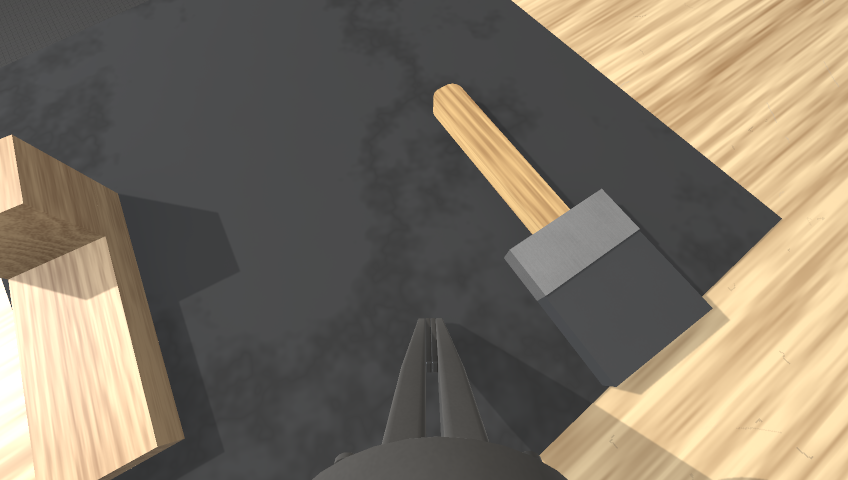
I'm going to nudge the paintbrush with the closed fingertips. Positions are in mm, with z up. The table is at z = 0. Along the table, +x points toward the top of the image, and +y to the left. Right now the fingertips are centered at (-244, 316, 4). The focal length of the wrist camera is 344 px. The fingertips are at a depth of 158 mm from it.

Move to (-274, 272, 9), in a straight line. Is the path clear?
Yes
